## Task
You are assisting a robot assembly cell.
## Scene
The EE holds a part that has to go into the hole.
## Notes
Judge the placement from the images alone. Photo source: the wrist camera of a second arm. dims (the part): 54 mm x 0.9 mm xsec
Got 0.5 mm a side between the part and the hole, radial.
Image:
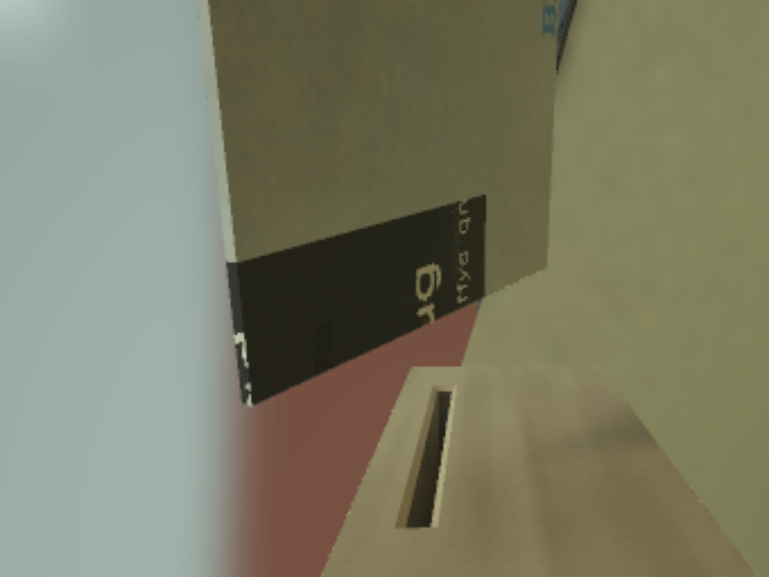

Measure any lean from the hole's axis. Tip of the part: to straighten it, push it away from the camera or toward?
Toward
